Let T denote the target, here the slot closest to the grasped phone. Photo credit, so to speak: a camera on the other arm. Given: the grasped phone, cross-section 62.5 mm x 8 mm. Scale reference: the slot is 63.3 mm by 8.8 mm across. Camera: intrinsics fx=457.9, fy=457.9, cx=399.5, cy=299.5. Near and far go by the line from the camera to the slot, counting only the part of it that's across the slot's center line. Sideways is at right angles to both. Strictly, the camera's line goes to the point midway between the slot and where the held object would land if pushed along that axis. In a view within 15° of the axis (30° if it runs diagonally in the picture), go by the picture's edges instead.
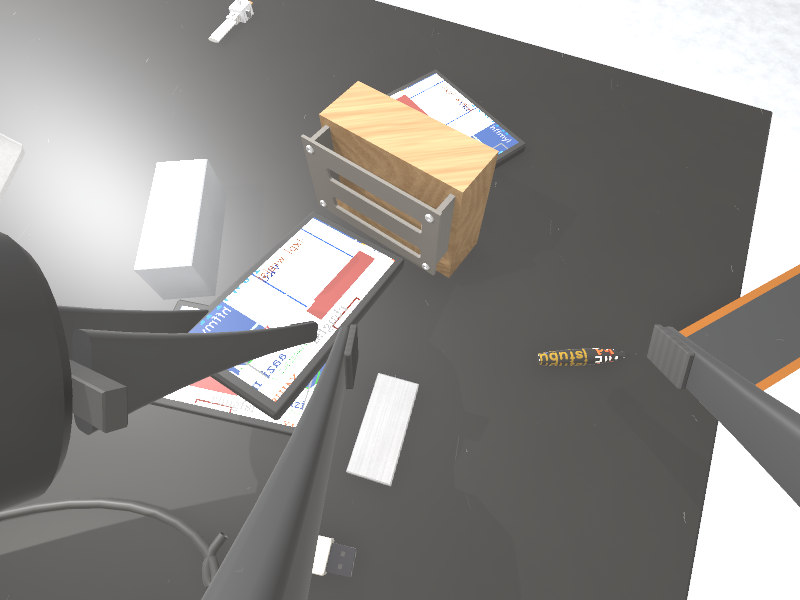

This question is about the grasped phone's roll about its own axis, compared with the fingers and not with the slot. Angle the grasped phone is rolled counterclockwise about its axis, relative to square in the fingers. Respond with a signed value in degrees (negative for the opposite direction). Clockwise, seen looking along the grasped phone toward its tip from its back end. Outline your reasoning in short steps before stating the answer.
Across its tip, its midline runs from (315, 215) to (403, 261)
Square in the fingers, that would run from (320, 232) to (401, 243)
So it's rolled about 25° clockwise
Answer: -25
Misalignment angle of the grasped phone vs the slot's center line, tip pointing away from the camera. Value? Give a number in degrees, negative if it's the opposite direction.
11
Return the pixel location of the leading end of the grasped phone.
(358, 237)
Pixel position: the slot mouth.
(375, 226)
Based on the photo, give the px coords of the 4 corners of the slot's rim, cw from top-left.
(332, 196), (419, 249), (419, 258), (334, 206)
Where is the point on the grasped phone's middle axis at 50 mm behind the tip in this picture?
(302, 296)
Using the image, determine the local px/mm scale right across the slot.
1.7
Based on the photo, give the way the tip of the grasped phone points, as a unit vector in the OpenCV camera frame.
[0.52, -0.67, 0.54]
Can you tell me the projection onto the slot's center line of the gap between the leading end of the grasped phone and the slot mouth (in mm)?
12.1 mm
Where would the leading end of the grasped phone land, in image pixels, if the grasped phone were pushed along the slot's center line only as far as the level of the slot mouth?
(371, 223)
